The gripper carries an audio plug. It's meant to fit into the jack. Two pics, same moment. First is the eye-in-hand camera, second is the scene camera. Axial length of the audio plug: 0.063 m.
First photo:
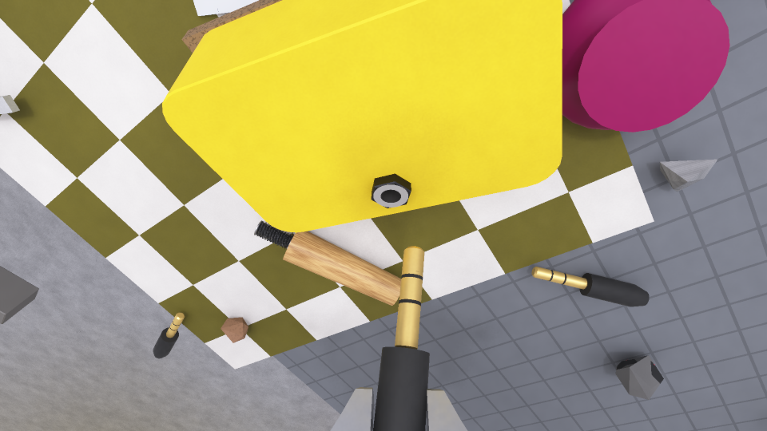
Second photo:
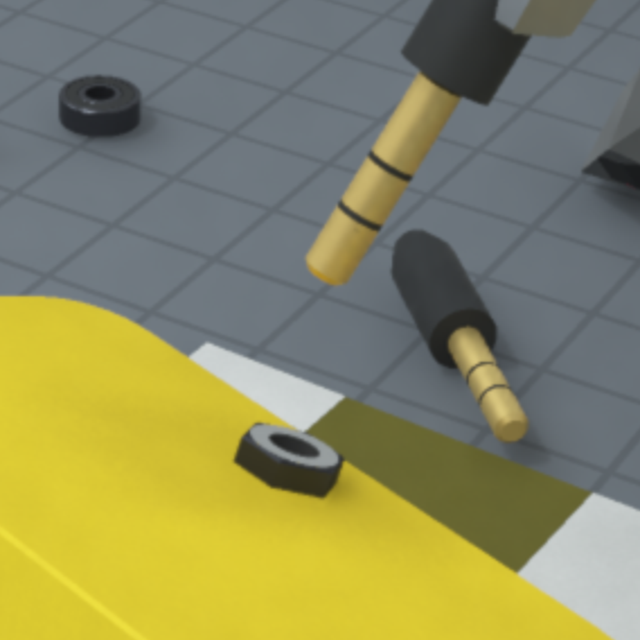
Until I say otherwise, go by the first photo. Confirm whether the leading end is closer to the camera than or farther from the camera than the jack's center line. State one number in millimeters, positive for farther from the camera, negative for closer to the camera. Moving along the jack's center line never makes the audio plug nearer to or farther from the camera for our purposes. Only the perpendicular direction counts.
0.6
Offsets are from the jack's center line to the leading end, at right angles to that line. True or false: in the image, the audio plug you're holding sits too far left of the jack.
False
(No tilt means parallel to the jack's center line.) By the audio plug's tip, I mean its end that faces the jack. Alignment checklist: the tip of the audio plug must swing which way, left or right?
left
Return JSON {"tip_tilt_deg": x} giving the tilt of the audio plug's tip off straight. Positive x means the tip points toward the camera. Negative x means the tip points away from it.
{"tip_tilt_deg": 10.9}
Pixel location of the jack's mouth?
(390, 196)
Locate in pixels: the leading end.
(414, 248)
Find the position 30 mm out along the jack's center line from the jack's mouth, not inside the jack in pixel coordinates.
(389, 274)
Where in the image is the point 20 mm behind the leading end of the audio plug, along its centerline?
(409, 314)
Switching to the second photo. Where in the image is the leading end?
(322, 275)
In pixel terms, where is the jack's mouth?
(294, 445)
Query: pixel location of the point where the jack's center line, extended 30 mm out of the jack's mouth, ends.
(369, 231)
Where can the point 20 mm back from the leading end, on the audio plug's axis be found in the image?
(403, 145)
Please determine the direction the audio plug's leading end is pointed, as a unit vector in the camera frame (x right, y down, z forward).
[-0.50, 0.82, 0.27]
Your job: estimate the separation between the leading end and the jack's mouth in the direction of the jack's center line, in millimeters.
20.7
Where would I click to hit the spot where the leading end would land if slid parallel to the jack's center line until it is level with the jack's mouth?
(272, 420)
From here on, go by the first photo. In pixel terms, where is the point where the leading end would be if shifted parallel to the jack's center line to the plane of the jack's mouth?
(413, 197)
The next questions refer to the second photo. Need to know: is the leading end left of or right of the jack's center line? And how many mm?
3.7 mm left
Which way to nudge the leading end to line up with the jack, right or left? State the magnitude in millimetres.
3.7 mm right
